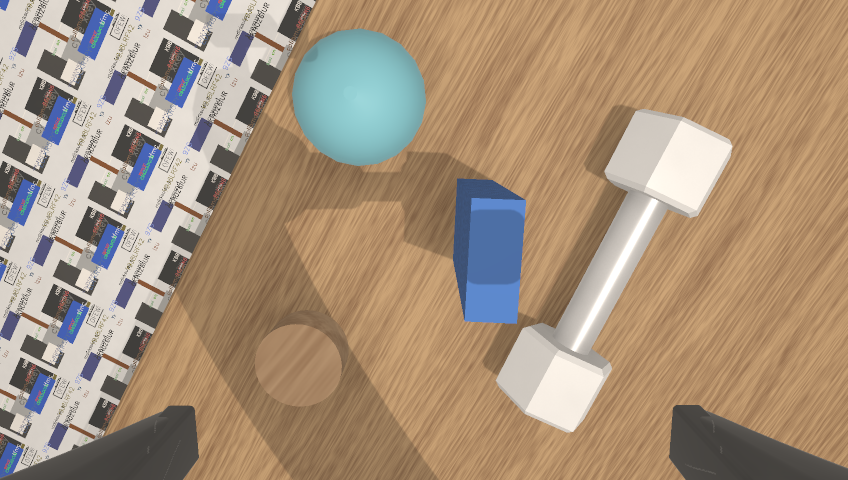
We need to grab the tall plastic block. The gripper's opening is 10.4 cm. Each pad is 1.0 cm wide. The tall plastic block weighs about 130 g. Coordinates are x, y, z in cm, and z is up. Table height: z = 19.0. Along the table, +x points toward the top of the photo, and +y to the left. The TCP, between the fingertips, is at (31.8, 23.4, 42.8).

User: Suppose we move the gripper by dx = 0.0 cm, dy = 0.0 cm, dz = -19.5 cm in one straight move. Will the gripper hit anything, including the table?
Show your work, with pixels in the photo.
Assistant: Path of the gripper's tip: (432, 432) to (431, 254)
Height above the table: 23.8 cm to 4.3 cm
After 16.0 cm, the body of the gripper hits the tall plastic block at (520, 276).
Answer: Yes.

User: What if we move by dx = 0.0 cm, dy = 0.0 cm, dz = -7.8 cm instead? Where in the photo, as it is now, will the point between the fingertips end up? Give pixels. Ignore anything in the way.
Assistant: (431, 318)

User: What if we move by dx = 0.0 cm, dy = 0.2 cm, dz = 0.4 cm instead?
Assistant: (424, 442)

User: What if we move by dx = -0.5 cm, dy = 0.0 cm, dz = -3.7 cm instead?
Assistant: (432, 380)

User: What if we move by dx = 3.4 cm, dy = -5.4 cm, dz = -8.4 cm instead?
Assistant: (581, 222)

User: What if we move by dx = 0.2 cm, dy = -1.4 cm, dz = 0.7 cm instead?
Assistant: (499, 440)
